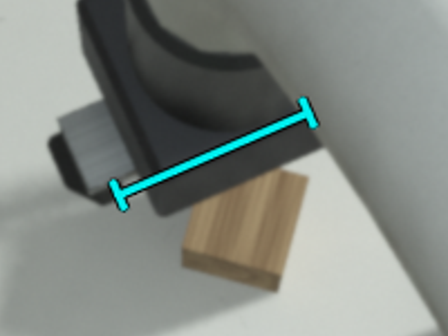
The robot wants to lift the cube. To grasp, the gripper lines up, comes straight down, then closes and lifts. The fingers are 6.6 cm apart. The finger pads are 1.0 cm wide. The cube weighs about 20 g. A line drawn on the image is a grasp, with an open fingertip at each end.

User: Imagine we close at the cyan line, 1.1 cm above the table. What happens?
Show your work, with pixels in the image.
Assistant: Open fingertips: (118, 195) and (308, 112)
Way in: clear.
The fingers overlap it by 2.1 cm from their tips.
They meet a corner or a slope.
That's too steep for friction to hold.
Answer: It slips out as the fingers close.
